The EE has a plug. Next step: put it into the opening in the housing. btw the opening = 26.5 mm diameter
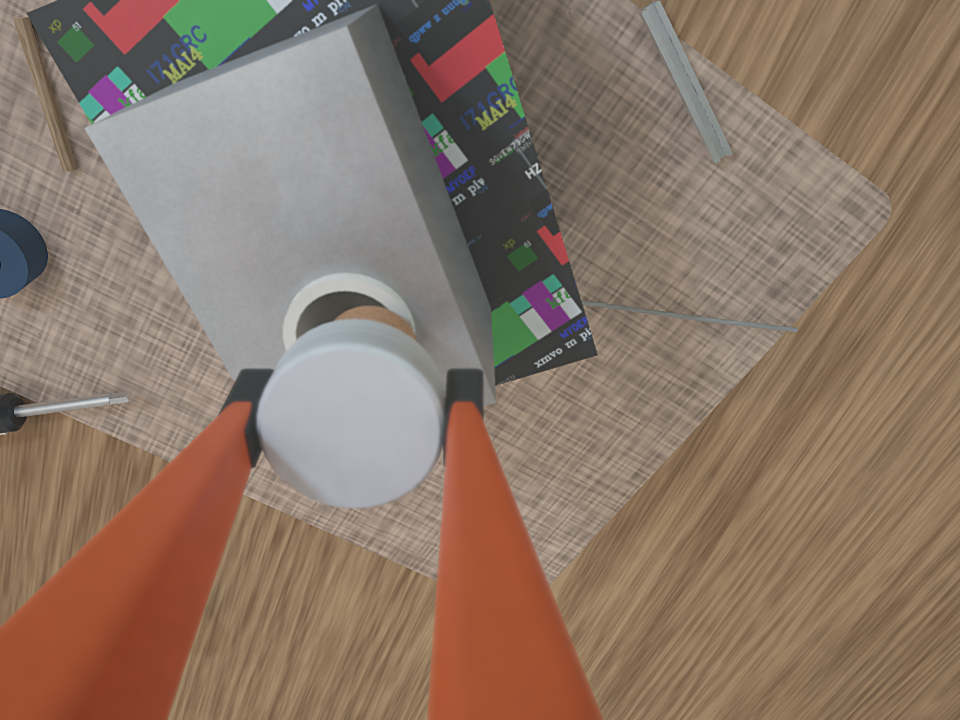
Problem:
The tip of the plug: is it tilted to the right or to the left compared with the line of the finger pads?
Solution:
left

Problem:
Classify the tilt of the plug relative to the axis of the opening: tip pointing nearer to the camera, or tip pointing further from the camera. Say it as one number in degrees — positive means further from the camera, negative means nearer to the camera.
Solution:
+7

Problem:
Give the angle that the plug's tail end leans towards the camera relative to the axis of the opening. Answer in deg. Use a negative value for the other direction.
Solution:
+7
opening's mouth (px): (349,339)
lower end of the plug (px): (371,351)
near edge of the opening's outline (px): (361,293)
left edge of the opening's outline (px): (296,325)
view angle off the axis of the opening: 29°
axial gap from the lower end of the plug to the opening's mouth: 3 mm
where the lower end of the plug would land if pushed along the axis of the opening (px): (372,344)
